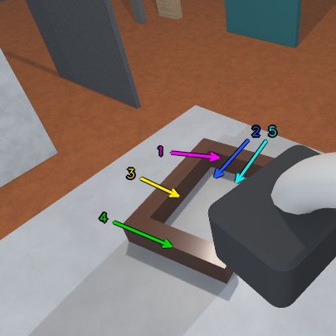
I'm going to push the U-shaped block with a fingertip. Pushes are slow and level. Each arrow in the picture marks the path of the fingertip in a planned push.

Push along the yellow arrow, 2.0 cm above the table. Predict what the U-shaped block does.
It slides, and turns counterclockwise by about 10° (seen from above).
